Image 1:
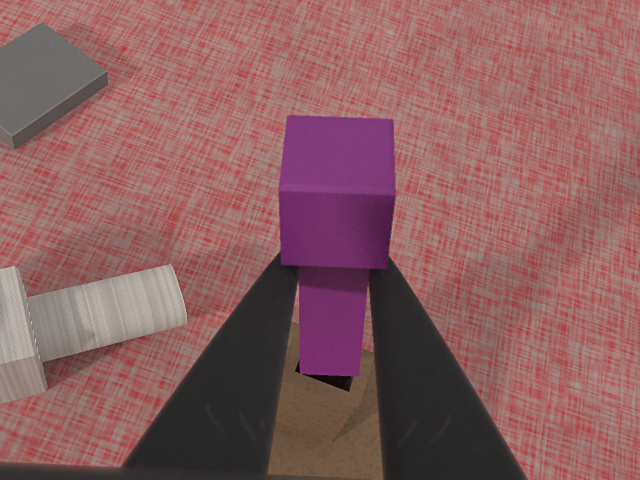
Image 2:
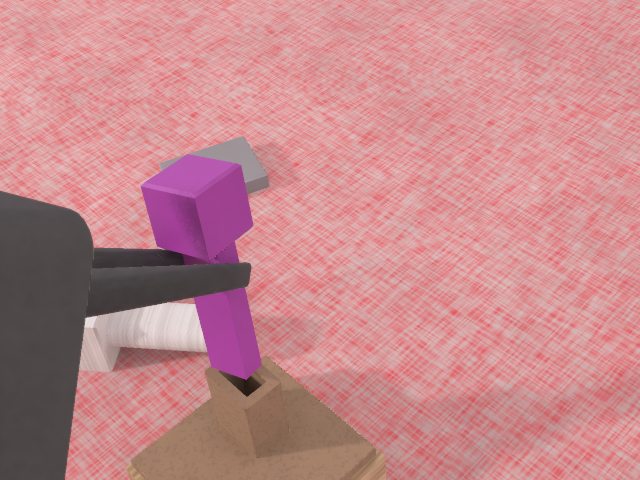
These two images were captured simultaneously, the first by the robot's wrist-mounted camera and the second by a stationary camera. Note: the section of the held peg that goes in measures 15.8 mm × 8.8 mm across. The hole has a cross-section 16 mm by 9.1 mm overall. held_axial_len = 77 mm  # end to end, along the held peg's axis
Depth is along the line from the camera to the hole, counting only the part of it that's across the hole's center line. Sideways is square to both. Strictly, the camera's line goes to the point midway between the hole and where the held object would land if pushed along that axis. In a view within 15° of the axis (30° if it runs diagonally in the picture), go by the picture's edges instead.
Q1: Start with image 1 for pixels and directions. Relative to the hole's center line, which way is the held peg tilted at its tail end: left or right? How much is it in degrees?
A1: left, 14°

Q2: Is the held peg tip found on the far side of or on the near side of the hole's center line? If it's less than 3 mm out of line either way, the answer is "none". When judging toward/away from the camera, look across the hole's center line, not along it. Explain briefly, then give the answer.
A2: Image 1: tip at [329, 362], hole at [326, 367]
Image 2: tip at [237, 367], hole at [242, 376]
Let g be the gap along the axis, d the offset away from image 1's camera, and s the offset to the right in image 1
s ≈ 0.2 mm
In image 1 it looks 1.5 mm out along the axis: 0.42 g + 0.91 d = 1.5
In image 2 it looks 3.3 mm out along the axis: 0.6 g + 0.28 d - 0.75 s = 3.3
Solving: g = 6.3 mm, d = -1.3 mm
So: none

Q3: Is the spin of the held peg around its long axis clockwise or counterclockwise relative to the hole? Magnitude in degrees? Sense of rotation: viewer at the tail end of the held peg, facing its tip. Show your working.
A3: Across its tip, its midline runs from [303, 361] to [356, 364]
Matched to the hole, that would run from [305, 356] to [355, 369]
So it's rolled about 14° counterclockwise
So: counterclockwise, 14°

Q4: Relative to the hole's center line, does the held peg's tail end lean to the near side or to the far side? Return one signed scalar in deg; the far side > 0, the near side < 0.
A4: 5
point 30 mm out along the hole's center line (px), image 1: [351, 322]
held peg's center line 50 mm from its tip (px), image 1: [335, 240]
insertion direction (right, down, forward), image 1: [-0.19, 0.51, 0.84]
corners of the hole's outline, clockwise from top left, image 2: [218, 371], [237, 356], [266, 381], [246, 397]
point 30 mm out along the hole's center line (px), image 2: [229, 322]
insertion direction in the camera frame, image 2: [0.08, 0.70, 0.71]
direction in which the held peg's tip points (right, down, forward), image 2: [0.14, 0.85, 0.51]
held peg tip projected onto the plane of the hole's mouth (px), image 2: [239, 378]
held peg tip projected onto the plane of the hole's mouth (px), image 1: [325, 371]
